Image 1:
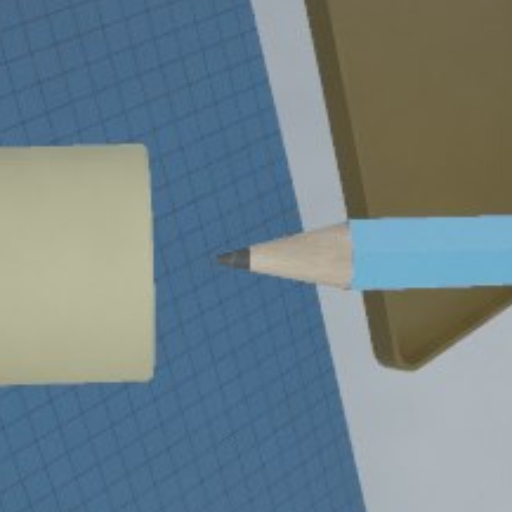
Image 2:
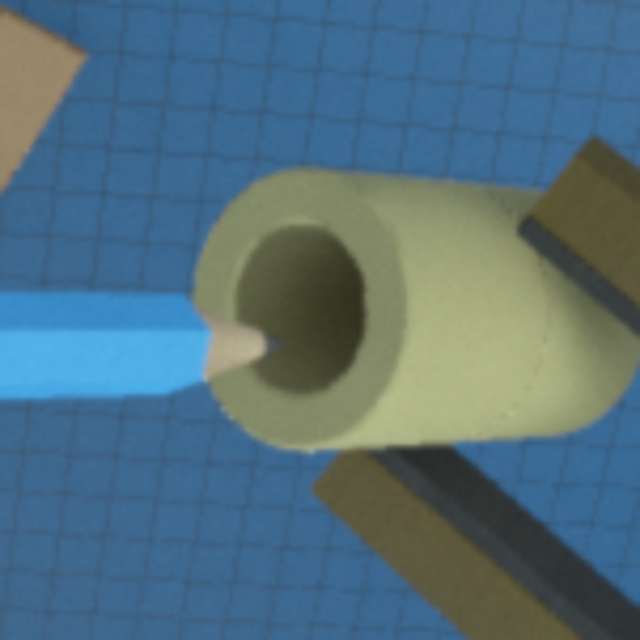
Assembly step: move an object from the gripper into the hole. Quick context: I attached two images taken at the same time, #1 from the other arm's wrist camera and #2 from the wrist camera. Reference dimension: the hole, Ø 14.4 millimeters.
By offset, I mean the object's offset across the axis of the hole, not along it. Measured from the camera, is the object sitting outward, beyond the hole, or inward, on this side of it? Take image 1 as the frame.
Inward

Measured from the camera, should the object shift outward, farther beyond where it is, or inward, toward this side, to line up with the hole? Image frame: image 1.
Outward
